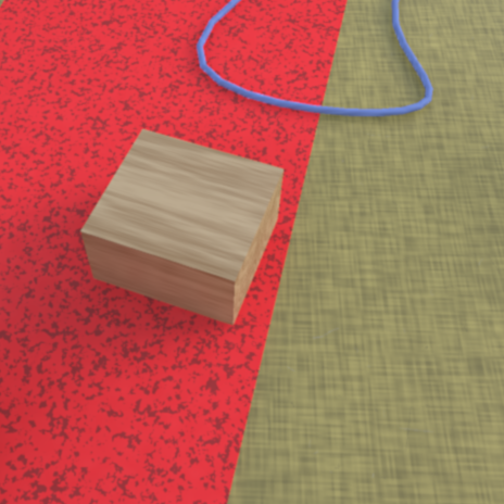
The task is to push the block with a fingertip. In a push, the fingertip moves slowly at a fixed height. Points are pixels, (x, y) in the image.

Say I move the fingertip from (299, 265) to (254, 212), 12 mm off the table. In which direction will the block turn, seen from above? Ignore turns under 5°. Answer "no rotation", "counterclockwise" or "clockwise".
counterclockwise
